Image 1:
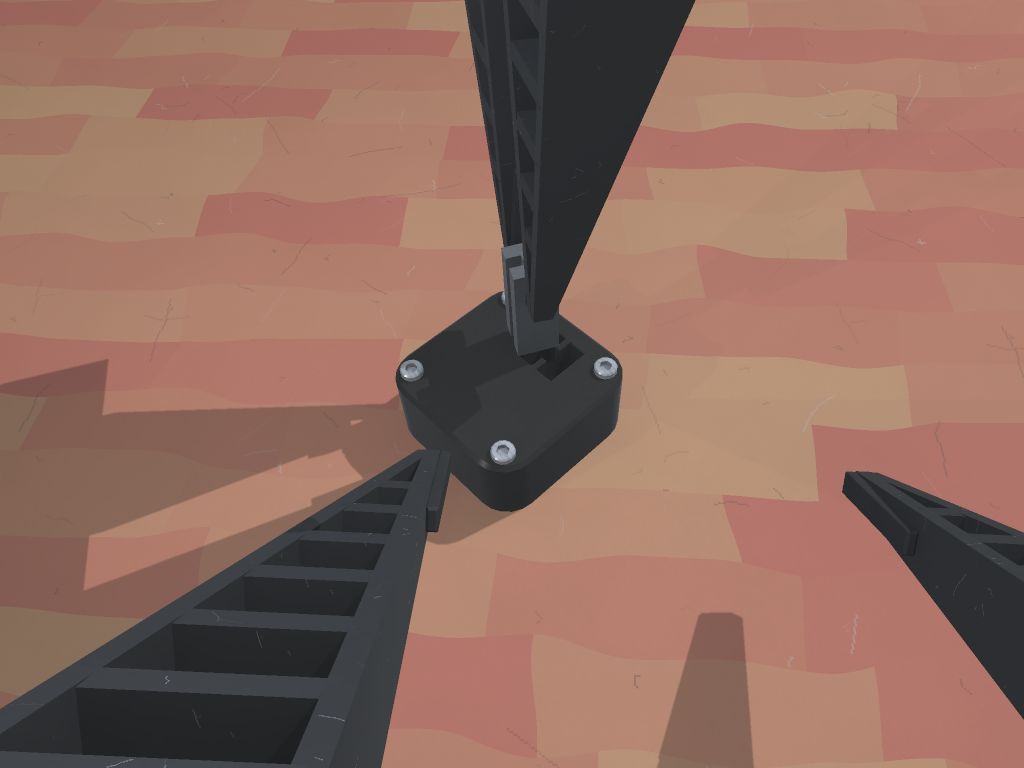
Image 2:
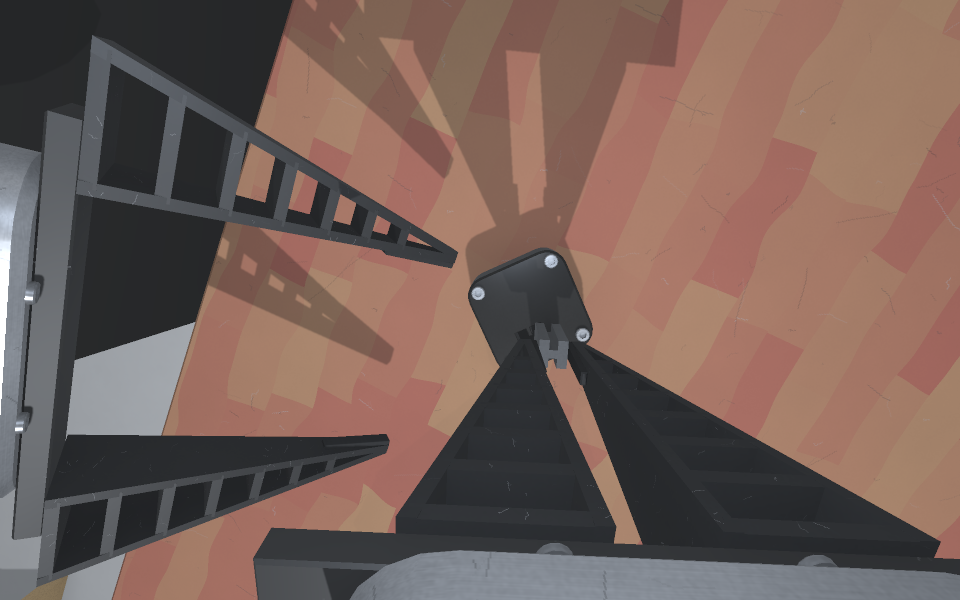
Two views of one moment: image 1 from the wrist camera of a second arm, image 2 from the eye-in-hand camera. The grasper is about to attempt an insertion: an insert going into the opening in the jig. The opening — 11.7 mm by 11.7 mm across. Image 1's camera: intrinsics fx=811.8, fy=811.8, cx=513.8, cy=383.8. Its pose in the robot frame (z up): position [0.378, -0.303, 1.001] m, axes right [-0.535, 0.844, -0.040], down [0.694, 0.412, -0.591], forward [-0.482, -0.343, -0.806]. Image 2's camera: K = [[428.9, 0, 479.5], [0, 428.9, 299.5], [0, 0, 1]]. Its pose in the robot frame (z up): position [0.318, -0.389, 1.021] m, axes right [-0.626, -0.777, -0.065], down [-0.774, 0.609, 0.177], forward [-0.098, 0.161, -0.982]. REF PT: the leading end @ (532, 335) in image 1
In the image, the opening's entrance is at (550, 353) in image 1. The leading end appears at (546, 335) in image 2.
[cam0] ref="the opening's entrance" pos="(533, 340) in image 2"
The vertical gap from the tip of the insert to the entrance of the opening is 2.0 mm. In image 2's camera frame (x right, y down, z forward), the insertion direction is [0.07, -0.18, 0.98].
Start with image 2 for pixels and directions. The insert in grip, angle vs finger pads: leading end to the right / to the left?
right

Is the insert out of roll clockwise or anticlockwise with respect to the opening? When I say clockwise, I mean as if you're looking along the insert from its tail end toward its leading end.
clockwise

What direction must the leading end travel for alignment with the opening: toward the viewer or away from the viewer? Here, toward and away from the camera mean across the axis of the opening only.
away

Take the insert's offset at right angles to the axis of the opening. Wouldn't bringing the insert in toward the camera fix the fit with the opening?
No
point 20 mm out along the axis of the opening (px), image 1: (550, 298)
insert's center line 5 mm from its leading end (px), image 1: (532, 322)
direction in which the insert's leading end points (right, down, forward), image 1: [0.04, 0.59, 0.81]
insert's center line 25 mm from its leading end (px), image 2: (552, 353)
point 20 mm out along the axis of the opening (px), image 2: (536, 354)
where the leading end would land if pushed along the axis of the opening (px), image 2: (546, 334)
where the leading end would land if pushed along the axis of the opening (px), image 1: (532, 340)

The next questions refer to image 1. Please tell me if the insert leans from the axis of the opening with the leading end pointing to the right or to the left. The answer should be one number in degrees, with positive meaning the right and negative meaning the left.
0.2

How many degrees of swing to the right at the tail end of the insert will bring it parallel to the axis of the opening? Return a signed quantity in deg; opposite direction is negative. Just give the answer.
0.2
